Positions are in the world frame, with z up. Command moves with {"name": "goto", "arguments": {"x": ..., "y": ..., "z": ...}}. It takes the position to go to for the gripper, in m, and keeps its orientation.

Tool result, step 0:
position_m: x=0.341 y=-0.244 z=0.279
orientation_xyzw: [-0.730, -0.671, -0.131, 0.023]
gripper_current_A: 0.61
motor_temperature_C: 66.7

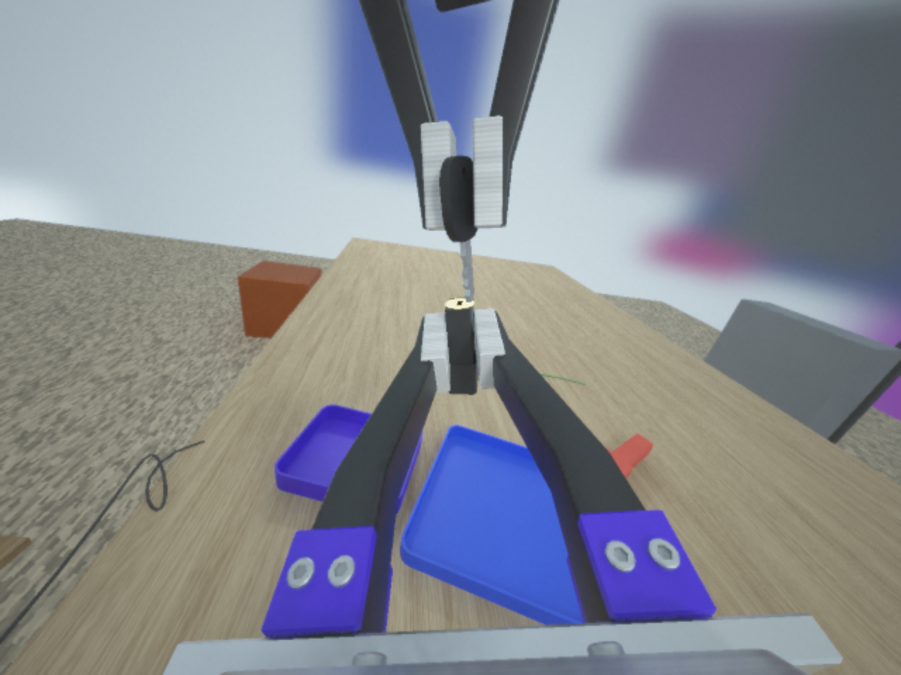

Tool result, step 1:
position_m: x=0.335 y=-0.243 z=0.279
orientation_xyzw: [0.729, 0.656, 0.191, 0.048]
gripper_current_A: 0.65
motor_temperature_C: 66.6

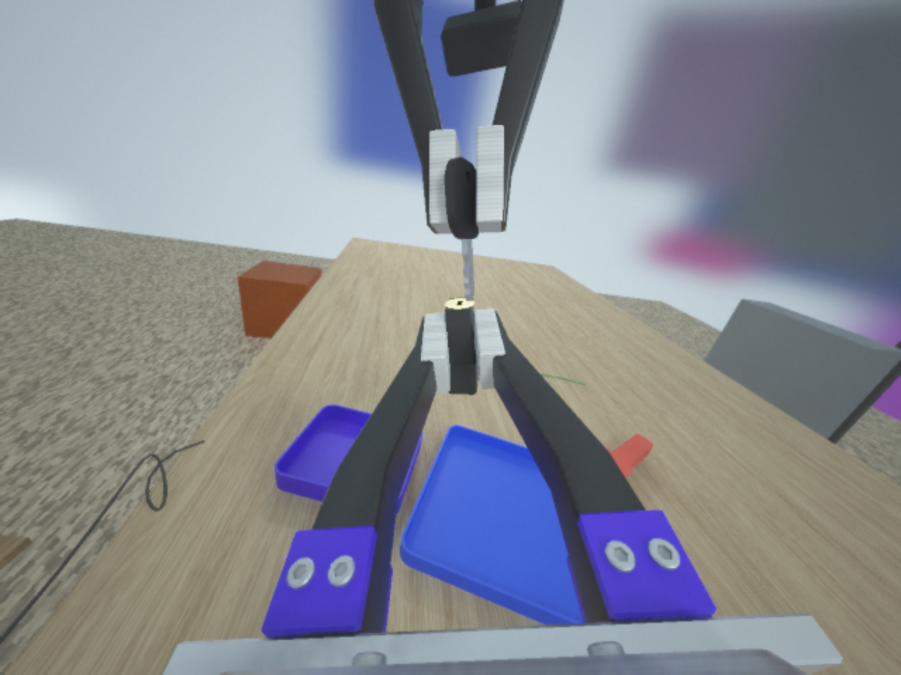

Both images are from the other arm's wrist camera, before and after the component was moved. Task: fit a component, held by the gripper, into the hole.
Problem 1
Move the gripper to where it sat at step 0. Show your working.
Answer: Now at x=0.335 y=-0.243 z=0.279
Move by x=0.006 y=-0.001 z=0.000
x: 0.335 + 0.006 = 0.341
y: -0.243 - 0.001 = -0.244
z: 0.279 + 0.000 = 0.279
Final answer: {"name": "goto", "arguments": {"x": 0.341, "y": -0.244, "z": 0.279}}
